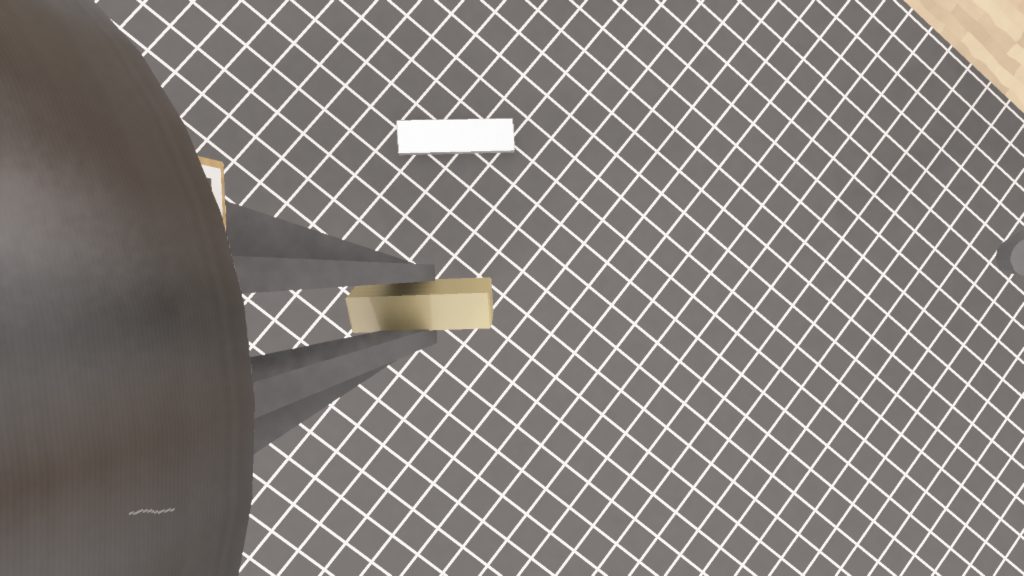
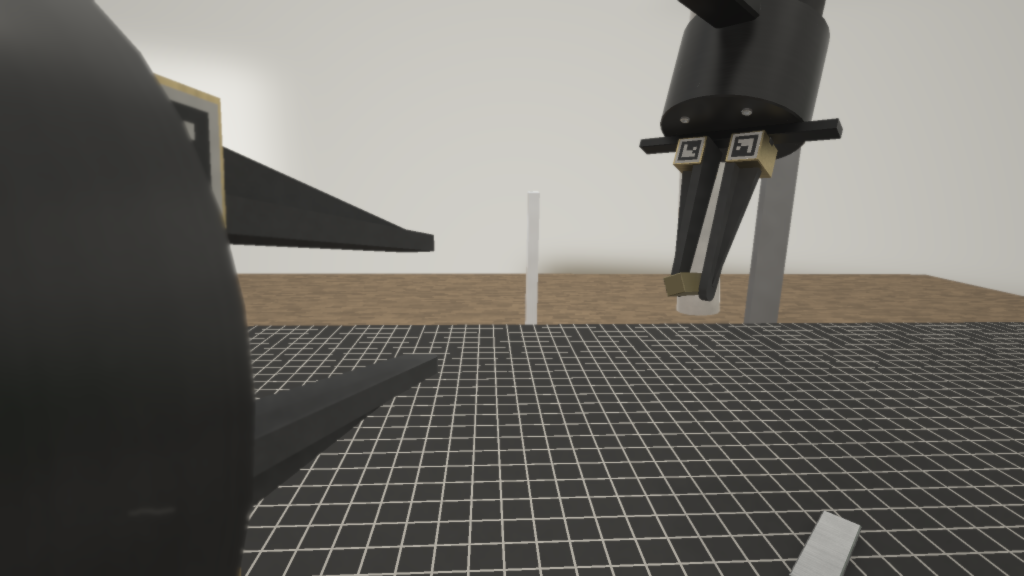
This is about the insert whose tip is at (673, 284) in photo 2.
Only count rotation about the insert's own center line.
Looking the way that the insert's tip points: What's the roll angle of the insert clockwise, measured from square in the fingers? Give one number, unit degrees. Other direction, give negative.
22
